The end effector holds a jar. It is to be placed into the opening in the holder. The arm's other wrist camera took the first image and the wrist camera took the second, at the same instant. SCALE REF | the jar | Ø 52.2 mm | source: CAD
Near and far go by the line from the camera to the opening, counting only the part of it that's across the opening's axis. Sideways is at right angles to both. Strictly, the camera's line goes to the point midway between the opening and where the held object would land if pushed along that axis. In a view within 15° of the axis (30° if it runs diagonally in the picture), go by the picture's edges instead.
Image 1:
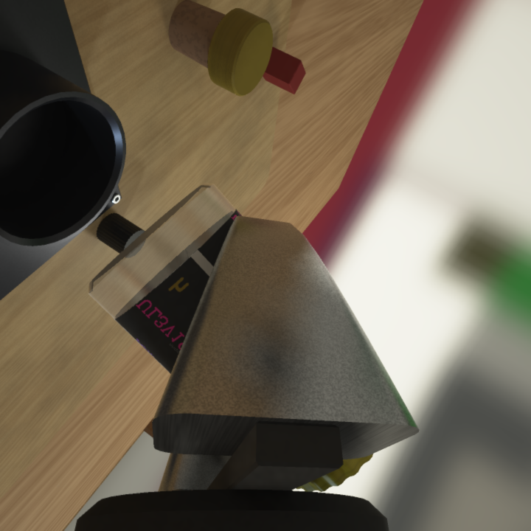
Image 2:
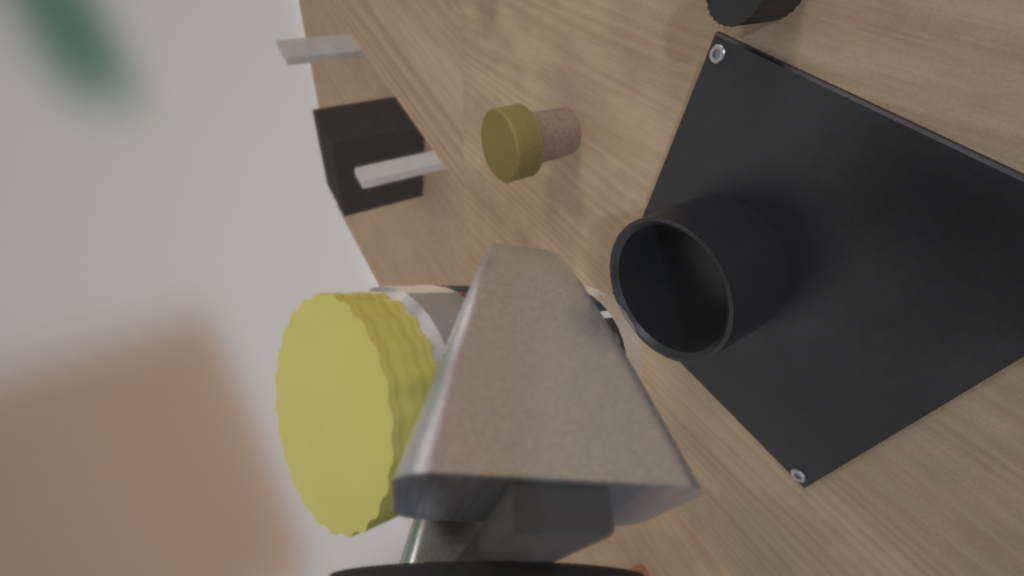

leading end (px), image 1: [149, 232]
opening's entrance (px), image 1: [63, 176]
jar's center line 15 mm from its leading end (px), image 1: [181, 266]
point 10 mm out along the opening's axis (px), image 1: [83, 189]
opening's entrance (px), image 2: [663, 292]
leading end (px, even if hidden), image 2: [578, 355]
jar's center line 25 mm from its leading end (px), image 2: [537, 364]
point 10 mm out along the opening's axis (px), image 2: [645, 300]
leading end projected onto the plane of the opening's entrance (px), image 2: [663, 311]
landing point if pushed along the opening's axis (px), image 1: [47, 167]
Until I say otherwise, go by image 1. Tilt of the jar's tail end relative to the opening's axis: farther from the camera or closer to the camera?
farther
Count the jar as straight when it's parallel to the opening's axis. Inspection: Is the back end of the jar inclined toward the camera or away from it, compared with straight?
The back end is inclined 25° away from the camera.
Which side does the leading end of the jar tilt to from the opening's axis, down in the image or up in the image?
up
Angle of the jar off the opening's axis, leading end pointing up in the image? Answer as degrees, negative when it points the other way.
14
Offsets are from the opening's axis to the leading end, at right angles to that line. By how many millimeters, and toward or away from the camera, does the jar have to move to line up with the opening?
8.9 mm away from the camera.
